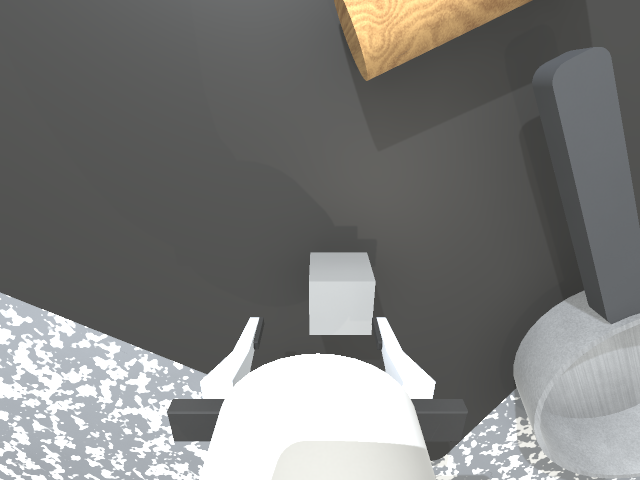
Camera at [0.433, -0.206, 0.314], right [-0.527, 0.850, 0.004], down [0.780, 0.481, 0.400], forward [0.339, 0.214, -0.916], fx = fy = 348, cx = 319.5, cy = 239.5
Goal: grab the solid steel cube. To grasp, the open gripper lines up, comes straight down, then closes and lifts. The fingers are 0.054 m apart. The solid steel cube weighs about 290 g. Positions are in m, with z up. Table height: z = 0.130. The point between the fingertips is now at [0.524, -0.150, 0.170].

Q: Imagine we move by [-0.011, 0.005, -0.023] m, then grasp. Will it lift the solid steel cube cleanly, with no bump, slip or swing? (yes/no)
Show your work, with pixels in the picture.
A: Open fingertips: [287, 284] and [384, 284]
Their height above the table: 0.017 m
Way in: clear.
The fingers overlap it by 0.016 m from their tips.
Width at the pads: 0.032 m
Once gripped, the pads press on it head-on.
Weight: about 290 g
Center of mass: [339, 292], 0.005 m horizontally from the middle of where it's gripped
The pads can hold that.
Answer: yes

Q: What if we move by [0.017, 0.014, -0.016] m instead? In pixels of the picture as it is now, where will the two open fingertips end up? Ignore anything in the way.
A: [275, 333] and [370, 334]

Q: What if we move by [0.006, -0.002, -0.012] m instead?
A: [258, 313] and [358, 313]

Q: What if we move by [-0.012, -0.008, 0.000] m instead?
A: [261, 296] and [372, 296]

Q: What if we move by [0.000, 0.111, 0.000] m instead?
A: [436, 404] and [530, 404]
